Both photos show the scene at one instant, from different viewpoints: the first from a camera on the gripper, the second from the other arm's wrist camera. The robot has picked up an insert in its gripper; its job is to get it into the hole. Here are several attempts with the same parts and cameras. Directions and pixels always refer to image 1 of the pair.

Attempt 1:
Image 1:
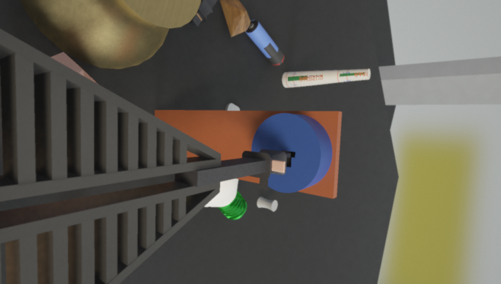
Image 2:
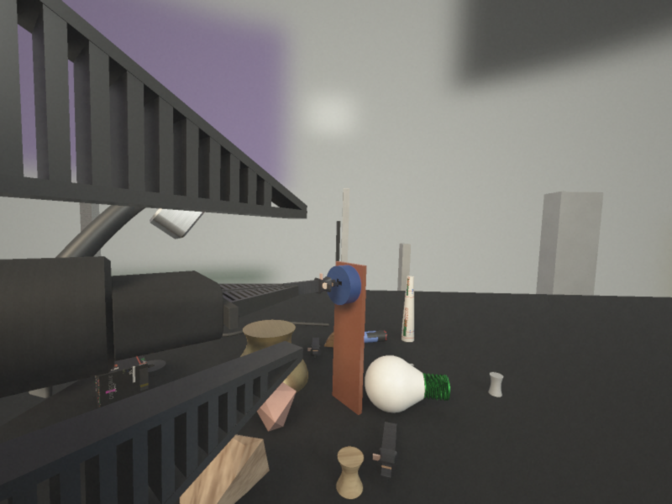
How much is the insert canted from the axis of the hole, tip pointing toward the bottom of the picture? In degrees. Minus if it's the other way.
0
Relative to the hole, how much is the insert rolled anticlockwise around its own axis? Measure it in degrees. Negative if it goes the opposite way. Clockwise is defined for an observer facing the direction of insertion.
0
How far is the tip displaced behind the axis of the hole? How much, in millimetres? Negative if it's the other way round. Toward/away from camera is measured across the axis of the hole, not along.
0
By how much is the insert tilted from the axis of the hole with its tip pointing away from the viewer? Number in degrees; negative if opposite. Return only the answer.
0

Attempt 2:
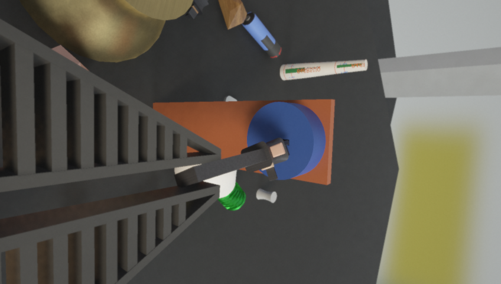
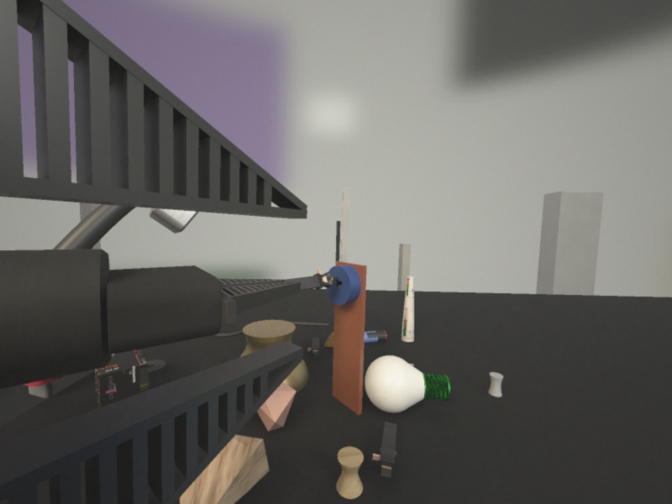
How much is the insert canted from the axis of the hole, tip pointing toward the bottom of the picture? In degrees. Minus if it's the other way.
-4
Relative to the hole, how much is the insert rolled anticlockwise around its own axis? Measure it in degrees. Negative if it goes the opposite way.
22
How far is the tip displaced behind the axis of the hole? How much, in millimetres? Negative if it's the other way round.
-4
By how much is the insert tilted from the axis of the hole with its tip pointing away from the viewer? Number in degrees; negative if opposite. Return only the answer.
-1

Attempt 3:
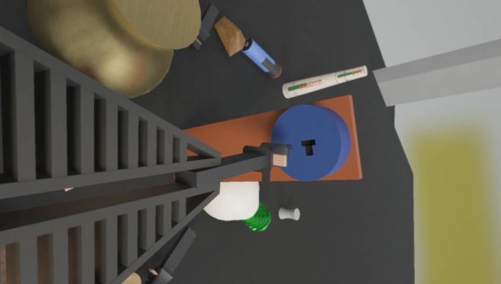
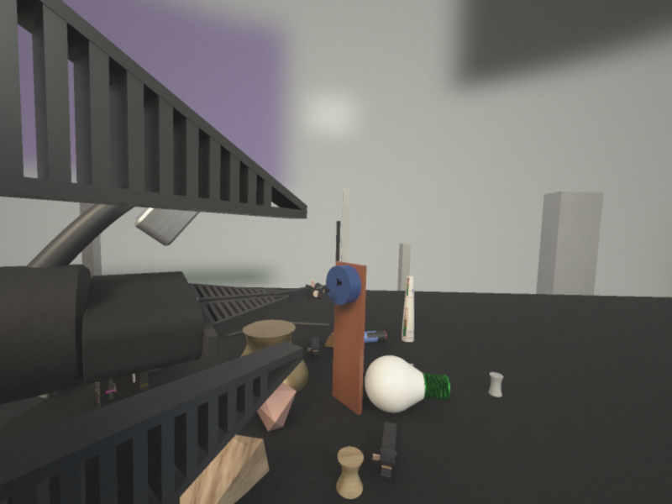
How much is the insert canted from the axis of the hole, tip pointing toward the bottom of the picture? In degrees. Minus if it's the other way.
-3
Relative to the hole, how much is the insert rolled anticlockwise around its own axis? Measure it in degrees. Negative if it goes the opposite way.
-10
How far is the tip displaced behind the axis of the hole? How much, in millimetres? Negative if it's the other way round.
5
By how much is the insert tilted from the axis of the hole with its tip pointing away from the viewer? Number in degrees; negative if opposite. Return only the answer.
-1

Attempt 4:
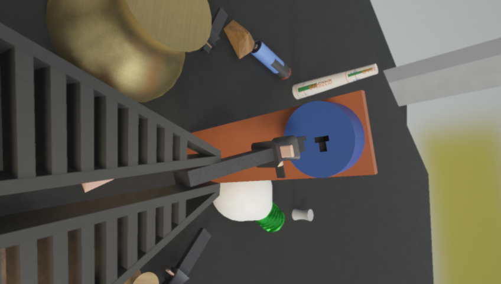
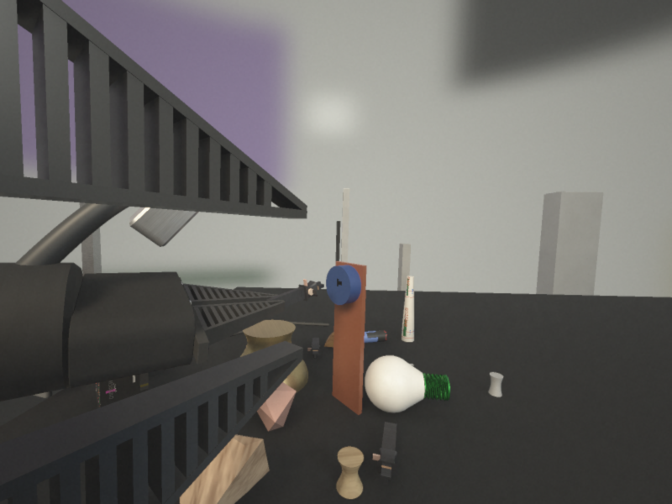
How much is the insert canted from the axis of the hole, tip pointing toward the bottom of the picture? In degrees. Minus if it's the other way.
-5
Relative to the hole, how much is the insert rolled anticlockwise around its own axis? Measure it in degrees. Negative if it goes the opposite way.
-2
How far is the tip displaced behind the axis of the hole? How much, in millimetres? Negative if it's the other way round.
0
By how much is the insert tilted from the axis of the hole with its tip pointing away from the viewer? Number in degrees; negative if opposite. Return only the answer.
-11

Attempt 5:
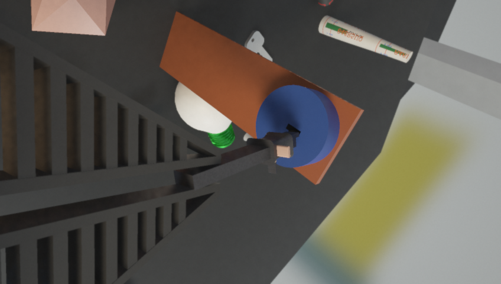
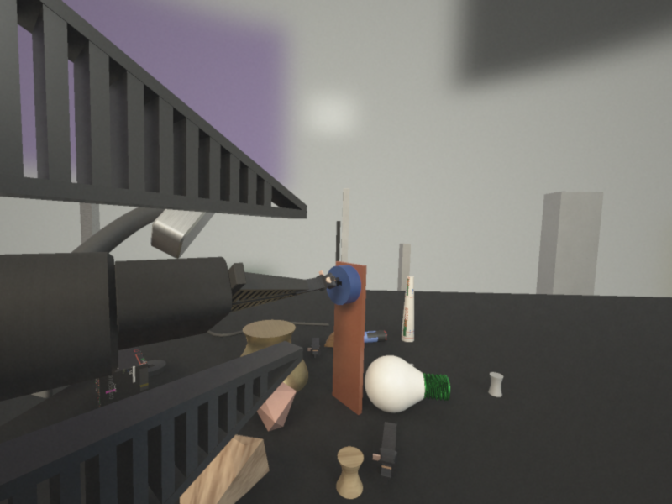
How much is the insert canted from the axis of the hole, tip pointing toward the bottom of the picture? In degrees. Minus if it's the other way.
-10
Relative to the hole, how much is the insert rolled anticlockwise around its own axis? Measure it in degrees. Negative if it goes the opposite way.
28
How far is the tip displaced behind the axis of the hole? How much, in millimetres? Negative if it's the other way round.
-3
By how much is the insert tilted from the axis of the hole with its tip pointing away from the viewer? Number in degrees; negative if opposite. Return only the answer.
-8

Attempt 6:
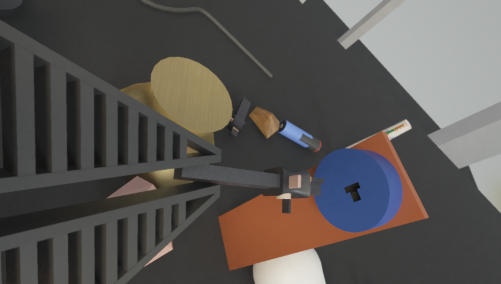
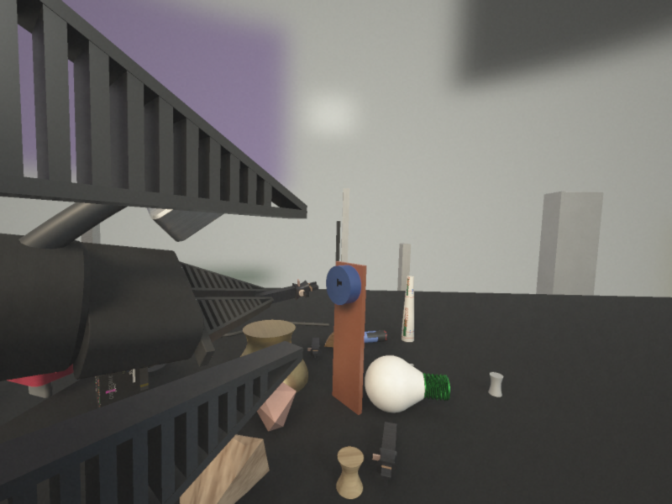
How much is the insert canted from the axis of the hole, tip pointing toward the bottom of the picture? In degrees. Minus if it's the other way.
9
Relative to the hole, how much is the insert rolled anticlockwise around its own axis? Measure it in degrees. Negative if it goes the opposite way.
-18
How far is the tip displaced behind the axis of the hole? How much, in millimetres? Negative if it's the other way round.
3
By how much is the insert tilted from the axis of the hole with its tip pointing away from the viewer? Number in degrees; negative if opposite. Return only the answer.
-11
